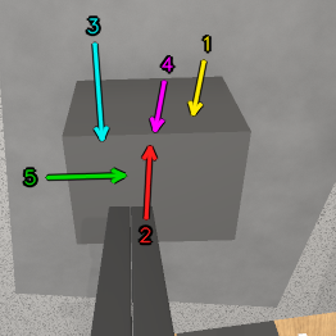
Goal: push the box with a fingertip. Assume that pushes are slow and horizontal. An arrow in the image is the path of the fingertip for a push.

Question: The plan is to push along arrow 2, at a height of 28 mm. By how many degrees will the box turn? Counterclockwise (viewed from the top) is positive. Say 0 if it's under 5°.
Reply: 0
